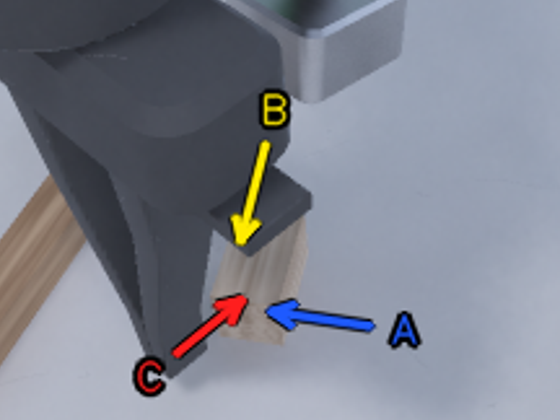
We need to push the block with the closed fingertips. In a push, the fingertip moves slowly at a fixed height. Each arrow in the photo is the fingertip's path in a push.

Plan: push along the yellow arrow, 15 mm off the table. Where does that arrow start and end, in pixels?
From (265, 144) to (240, 240)

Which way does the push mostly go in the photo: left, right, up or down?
down

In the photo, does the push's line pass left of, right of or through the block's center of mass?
Left of it

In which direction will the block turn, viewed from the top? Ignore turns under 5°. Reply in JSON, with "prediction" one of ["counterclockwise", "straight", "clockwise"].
{"prediction": "counterclockwise"}
